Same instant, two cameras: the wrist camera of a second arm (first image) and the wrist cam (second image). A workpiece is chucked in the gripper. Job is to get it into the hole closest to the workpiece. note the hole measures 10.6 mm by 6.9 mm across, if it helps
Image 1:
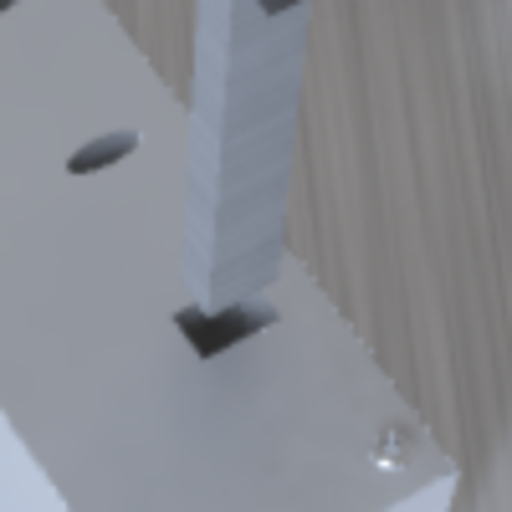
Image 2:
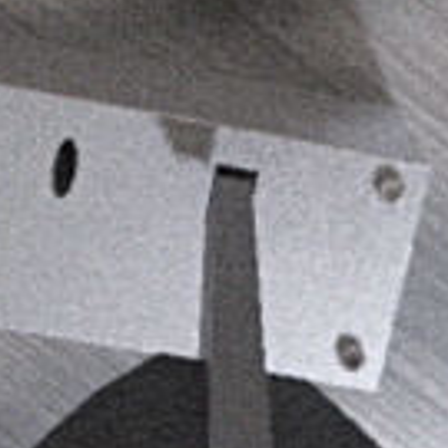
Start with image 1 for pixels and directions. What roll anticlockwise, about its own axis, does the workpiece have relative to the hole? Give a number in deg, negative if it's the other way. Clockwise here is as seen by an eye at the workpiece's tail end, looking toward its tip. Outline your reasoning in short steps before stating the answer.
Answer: Across its tip, its midline runs from (194,300) to (264,263)
Matched to the hole, that would run from (194,300) to (264,262)
So it's rolled about 0°
Answer: 0
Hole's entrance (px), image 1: (226,317)
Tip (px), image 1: (229,281)
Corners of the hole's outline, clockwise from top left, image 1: (170,316), (248,274), (281,318), (203,360)
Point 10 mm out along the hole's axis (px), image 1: (230,270)
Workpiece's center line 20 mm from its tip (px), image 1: (238,179)
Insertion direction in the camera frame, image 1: [0.03, 0.40, 0.92]
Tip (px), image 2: (228,208)
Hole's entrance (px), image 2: (231,198)
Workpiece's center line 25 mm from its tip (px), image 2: (228,268)
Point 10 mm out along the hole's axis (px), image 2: (232,219)
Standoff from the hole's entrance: 6.4 mm
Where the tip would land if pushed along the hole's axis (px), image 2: (227,195)
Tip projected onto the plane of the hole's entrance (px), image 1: (226,311)
